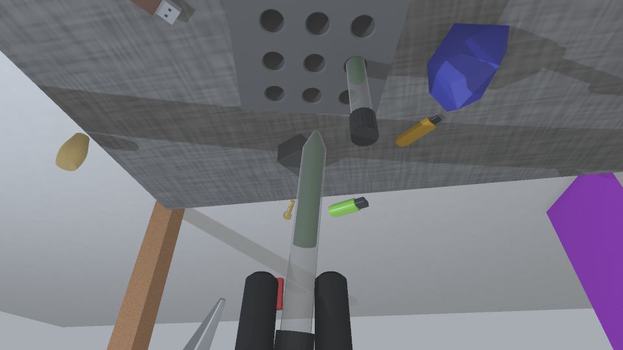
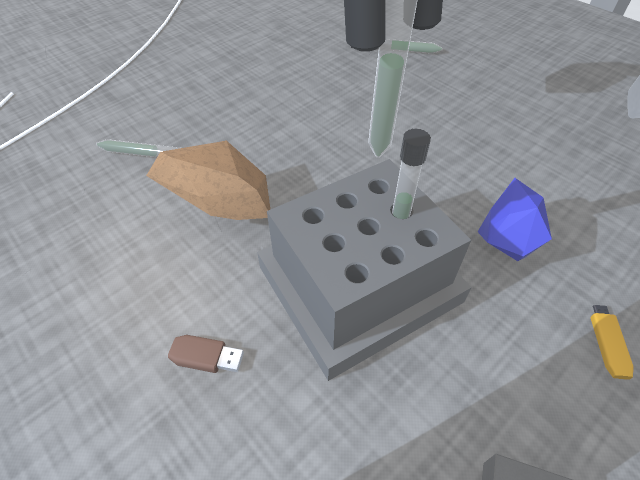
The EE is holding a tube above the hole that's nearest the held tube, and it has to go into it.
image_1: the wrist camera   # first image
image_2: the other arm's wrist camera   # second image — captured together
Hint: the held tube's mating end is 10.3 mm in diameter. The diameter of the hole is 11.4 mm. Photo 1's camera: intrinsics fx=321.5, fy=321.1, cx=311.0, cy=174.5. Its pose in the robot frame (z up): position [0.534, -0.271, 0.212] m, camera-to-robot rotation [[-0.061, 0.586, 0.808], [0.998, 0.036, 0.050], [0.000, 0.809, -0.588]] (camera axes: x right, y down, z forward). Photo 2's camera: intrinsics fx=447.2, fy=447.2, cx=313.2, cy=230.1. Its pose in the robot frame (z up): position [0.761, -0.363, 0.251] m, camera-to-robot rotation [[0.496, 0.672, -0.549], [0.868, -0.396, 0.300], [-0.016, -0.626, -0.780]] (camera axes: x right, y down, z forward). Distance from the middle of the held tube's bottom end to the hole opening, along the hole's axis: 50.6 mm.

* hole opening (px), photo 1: (315,64)
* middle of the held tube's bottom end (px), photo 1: (316,132)
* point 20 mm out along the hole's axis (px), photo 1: (315,88)
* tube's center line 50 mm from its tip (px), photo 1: (305,239)
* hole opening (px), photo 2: (368,226)
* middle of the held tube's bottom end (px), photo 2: (378,155)
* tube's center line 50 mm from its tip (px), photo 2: (391,65)
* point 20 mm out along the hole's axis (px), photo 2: (372,201)
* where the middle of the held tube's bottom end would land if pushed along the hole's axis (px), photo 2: (369,225)
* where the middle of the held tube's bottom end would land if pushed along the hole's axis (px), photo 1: (315,63)
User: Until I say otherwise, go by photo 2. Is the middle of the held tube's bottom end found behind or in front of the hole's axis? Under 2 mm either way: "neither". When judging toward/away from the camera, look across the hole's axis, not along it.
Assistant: neither
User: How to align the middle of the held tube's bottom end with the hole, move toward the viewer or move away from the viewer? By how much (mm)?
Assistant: toward, 0.4 mm
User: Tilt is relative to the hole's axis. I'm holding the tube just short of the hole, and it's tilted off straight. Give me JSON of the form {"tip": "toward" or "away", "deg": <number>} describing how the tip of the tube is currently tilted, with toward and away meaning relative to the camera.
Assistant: {"tip": "away", "deg": 8}
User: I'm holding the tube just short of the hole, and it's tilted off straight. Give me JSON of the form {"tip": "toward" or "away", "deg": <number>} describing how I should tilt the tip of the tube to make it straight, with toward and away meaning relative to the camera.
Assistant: {"tip": "toward", "deg": 8}
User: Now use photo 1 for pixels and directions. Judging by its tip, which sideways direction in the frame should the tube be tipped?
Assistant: Left
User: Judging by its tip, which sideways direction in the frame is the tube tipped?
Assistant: Right
